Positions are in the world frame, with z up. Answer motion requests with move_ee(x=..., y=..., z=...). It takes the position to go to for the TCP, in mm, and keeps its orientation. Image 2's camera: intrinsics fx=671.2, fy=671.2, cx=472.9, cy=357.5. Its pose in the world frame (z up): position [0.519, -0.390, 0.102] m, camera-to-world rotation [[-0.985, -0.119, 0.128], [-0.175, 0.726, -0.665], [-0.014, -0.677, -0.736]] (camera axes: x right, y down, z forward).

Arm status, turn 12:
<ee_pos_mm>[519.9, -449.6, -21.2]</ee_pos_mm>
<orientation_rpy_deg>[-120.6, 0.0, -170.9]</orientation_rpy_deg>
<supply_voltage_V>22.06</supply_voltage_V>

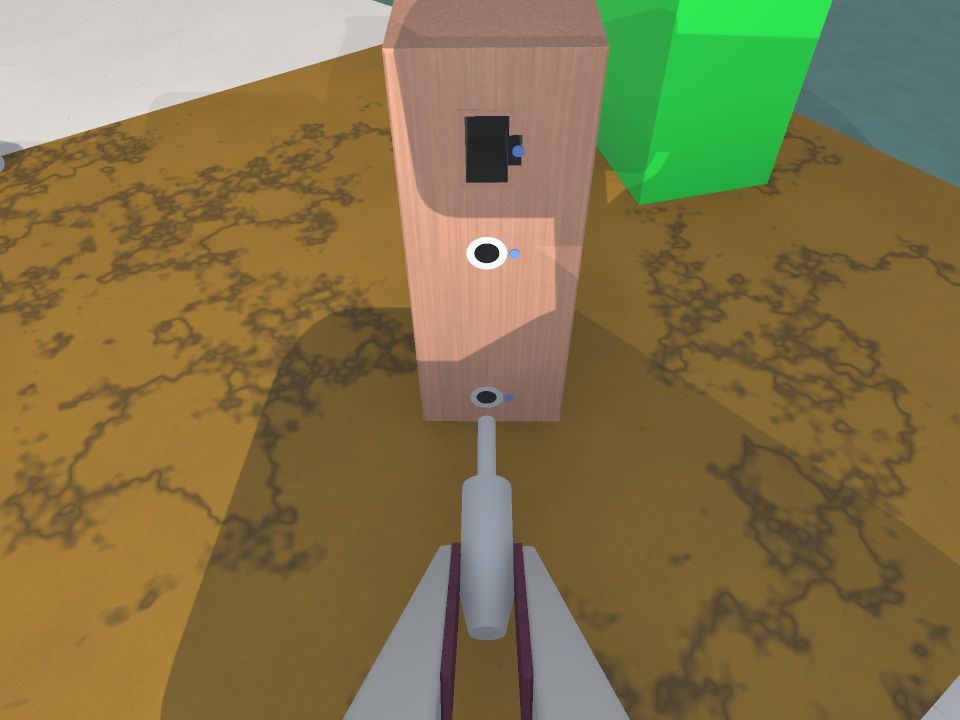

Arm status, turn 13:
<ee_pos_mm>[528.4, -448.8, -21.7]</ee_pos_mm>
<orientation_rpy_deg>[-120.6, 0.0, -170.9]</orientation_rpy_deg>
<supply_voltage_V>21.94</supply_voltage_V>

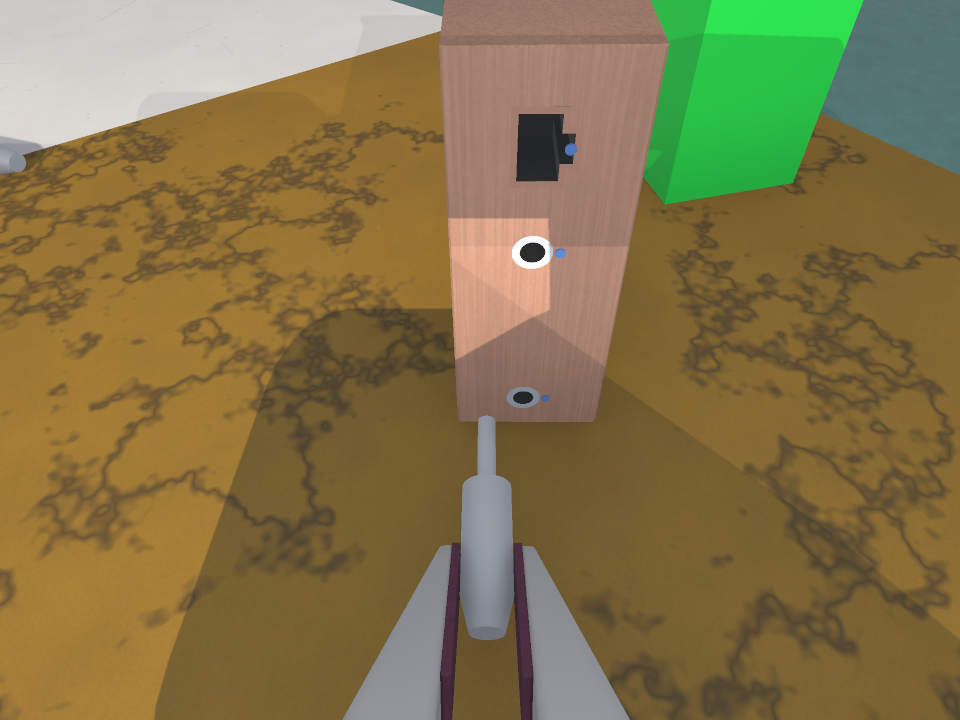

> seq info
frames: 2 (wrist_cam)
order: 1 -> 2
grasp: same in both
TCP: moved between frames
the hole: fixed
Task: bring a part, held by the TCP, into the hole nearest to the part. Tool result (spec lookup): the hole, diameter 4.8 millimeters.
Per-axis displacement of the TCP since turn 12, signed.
[8.5, 0.8, -0.5]
